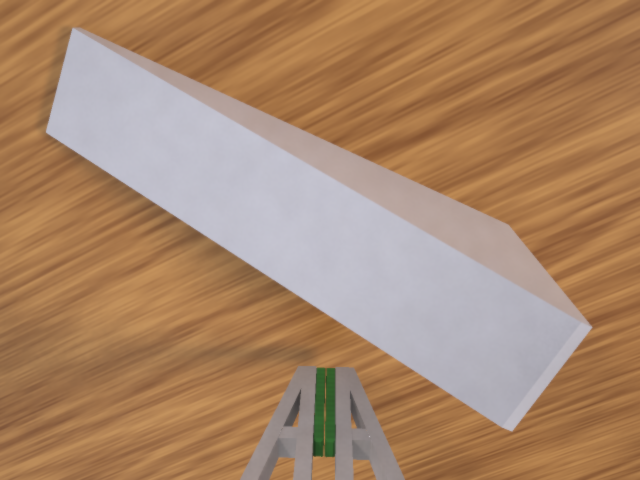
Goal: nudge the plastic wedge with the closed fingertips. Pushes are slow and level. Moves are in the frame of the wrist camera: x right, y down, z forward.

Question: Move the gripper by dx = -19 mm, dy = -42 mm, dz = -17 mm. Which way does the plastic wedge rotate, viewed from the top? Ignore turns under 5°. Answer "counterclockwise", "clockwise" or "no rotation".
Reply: clockwise

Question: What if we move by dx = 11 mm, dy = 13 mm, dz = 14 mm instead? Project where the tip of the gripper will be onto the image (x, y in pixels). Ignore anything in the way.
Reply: [366, 410]
